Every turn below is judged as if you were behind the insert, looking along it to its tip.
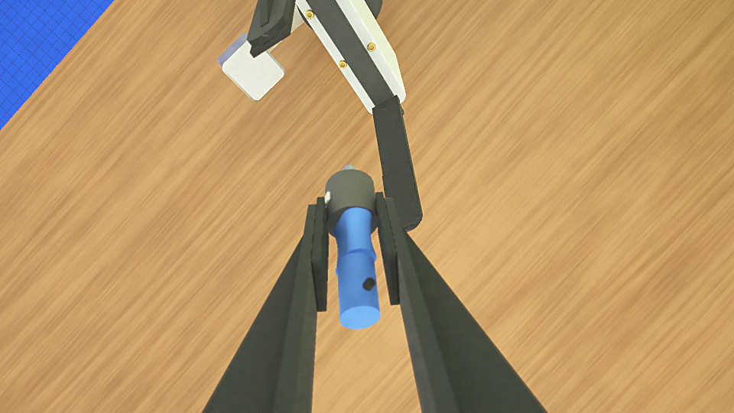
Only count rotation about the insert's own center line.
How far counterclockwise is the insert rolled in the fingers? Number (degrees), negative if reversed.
-26.3
